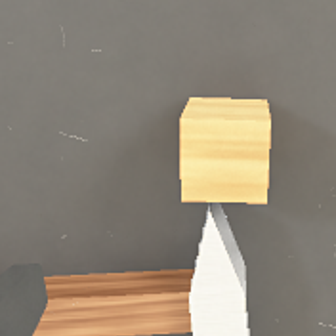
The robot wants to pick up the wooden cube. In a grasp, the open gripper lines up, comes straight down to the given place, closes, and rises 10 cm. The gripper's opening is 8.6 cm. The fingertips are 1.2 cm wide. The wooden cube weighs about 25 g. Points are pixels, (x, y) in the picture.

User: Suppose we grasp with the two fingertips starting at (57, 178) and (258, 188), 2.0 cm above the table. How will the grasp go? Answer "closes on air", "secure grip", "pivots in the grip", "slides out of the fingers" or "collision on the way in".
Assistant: collision on the way in
